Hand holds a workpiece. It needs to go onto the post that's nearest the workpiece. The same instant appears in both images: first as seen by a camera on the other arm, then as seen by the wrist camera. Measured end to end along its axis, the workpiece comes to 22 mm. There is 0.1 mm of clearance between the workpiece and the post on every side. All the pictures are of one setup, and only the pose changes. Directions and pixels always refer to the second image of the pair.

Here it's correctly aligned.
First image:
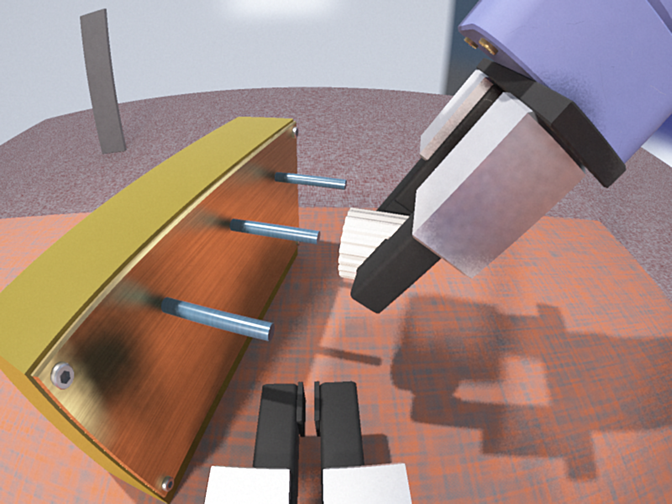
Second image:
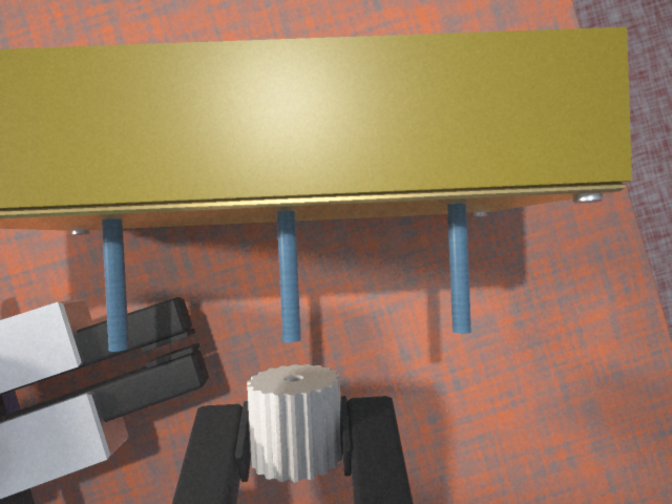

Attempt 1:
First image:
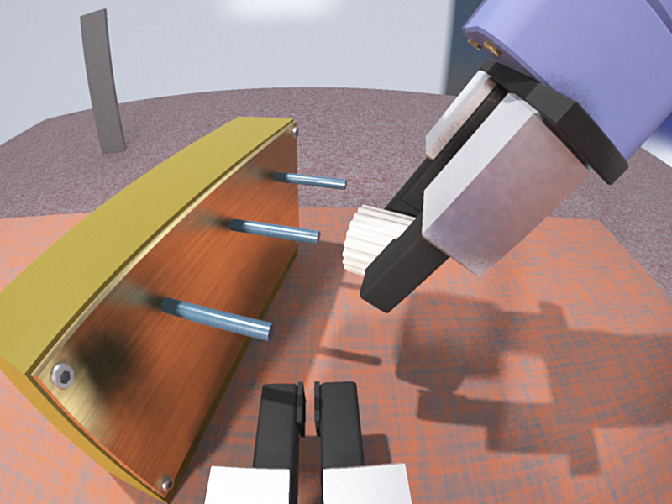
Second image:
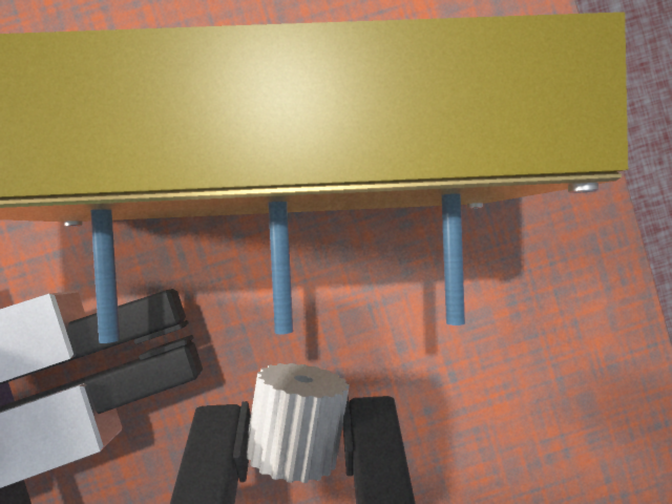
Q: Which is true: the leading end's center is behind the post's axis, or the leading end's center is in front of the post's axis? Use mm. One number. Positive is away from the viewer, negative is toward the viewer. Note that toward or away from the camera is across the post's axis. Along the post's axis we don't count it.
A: 0.3
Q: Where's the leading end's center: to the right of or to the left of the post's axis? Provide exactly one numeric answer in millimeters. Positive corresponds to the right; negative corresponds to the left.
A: 4.8
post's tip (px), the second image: [284, 332]
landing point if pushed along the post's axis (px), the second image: [301, 330]
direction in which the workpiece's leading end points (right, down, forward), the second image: [0.16, -0.99, -0.03]
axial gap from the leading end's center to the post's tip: 13.6 mm

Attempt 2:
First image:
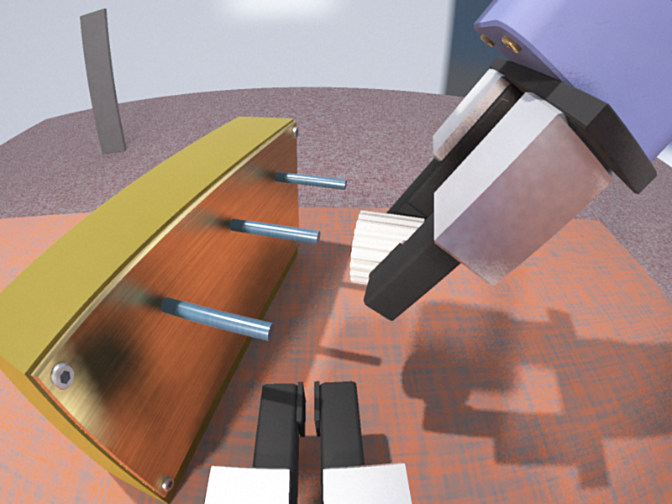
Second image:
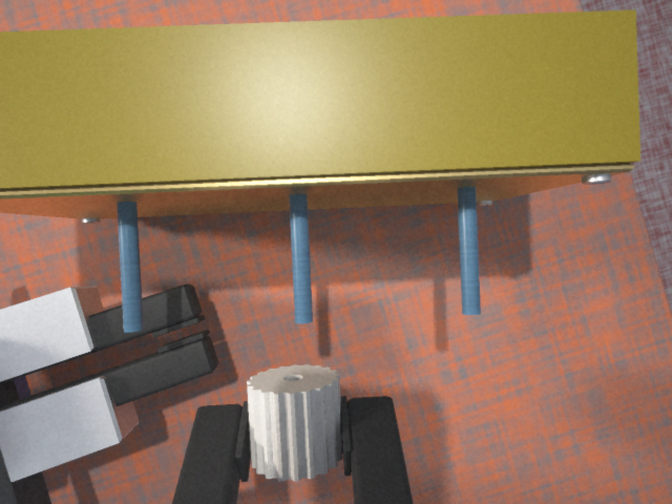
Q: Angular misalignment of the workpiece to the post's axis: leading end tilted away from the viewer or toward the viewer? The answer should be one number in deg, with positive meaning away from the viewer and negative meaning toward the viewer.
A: 1
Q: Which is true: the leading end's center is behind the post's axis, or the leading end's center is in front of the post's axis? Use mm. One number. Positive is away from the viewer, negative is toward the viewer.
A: -1.3
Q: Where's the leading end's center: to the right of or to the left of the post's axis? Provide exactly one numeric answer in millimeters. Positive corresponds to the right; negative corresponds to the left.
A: -3.7
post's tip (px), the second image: [304, 321]
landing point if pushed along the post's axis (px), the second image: [290, 323]
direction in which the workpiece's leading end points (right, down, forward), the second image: [-0.05, -1.00, 0.00]
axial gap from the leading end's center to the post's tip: 15.2 mm
